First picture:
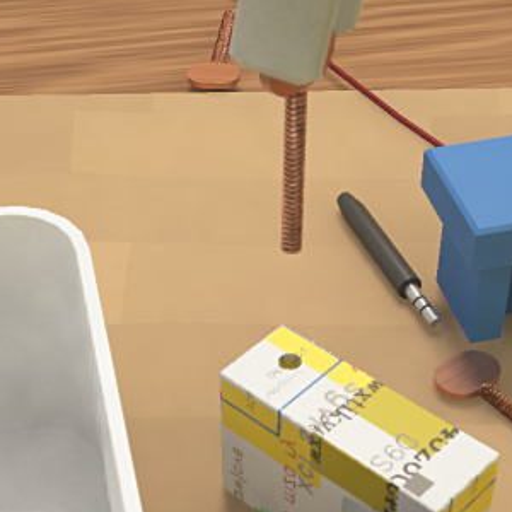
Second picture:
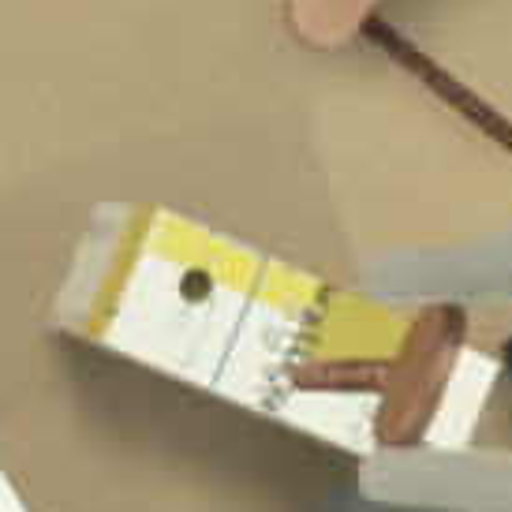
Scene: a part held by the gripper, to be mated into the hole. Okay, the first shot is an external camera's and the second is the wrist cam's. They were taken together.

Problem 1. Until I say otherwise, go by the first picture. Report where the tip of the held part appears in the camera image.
(291, 249)

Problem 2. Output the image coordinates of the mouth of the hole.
(289, 361)

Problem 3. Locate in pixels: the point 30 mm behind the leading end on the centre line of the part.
(295, 102)

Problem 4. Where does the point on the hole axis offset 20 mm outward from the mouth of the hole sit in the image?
(291, 288)

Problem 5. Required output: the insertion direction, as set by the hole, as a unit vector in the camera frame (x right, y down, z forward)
[0.06, 0.74, 0.68]

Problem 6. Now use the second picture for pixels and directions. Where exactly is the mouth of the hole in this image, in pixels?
(196, 286)

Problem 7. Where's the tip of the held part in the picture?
(302, 375)

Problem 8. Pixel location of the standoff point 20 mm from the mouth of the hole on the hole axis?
(240, 295)

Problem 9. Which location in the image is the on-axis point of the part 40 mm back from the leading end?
(422, 376)

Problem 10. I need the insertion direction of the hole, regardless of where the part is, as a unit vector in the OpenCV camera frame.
[-0.33, -0.10, 0.94]

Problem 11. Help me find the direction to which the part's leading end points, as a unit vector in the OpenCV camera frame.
[-0.31, -0.01, 0.95]

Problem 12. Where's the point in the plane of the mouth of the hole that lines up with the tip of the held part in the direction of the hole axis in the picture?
(212, 349)

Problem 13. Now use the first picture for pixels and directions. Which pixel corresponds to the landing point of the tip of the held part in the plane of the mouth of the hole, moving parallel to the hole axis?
(288, 392)

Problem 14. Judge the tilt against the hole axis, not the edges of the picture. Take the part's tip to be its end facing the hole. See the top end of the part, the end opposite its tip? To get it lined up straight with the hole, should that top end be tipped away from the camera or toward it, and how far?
Toward the camera, 5 degrees.

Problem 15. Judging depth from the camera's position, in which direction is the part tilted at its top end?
Away from the camera's position

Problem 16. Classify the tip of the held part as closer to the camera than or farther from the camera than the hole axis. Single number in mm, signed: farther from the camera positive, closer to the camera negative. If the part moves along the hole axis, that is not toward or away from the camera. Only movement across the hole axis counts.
-9.0

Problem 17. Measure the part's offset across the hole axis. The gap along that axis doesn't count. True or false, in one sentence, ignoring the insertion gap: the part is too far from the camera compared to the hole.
False, it is not too far from the camera.

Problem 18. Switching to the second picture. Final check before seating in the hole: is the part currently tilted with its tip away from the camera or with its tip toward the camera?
It is tilted with its tip 2° away from the camera.

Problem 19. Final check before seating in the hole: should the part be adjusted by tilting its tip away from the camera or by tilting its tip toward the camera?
It should be adjusted by tilting its tip 2° toward the camera.

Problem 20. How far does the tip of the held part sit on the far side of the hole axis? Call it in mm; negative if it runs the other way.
+4.4
